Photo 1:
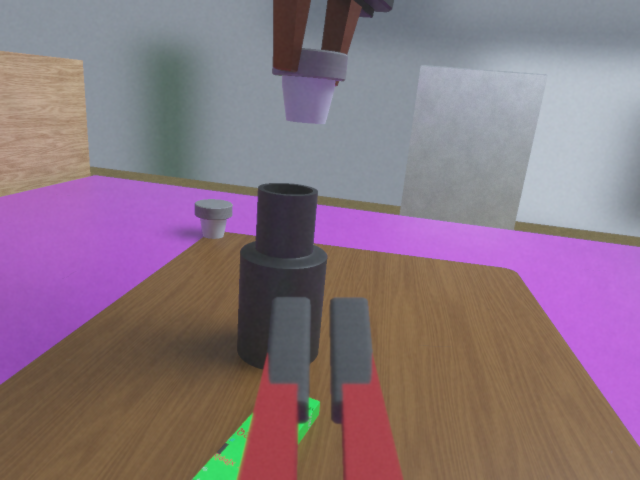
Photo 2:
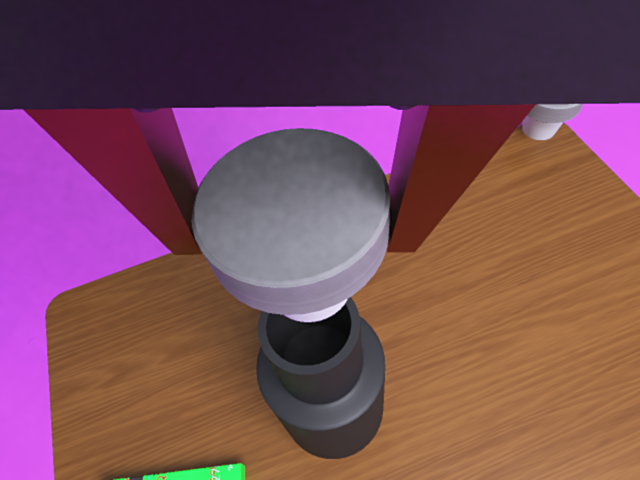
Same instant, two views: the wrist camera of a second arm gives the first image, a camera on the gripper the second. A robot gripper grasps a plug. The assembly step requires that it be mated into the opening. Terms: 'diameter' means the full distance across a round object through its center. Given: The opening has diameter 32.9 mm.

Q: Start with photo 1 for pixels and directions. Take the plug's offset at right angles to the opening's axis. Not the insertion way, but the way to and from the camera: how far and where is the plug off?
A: 2 mm too far from the camera
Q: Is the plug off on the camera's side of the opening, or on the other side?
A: the other side
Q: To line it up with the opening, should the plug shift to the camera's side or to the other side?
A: the camera's side
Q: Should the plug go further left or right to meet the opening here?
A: left
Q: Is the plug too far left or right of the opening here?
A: right
